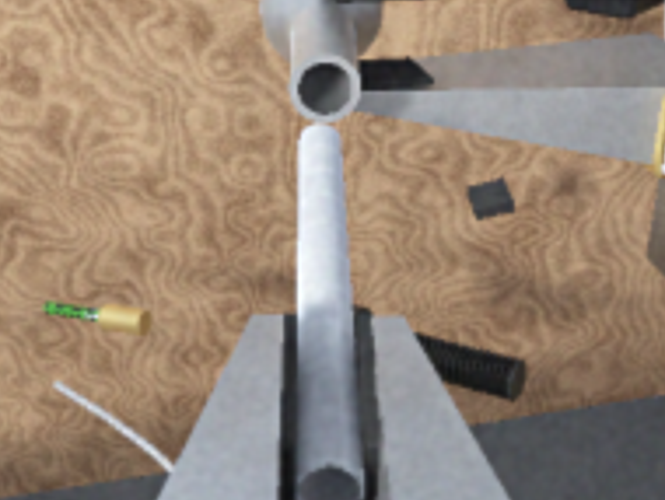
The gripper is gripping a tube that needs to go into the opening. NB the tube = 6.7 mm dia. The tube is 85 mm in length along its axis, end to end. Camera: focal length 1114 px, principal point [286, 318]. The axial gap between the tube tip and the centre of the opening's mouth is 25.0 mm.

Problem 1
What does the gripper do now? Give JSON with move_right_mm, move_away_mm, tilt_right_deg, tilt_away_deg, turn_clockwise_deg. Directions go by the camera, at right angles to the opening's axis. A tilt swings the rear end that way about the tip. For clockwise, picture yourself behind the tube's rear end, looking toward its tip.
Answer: {"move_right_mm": 1.1, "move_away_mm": 0.1, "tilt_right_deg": 0, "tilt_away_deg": 0, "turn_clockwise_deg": 0}
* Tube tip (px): [320, 143]
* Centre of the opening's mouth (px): [325, 88]
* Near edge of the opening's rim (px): [324, 62]
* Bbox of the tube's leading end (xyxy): [299, 123, 341, 162]
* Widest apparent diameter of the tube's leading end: 41 px
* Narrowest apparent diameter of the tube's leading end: 38 px
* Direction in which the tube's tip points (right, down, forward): [0.01, -0.53, 0.85]
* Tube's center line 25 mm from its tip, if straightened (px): [322, 212]
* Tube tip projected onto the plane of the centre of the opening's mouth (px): [318, 88]
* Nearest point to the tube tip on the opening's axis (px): [327, 143]
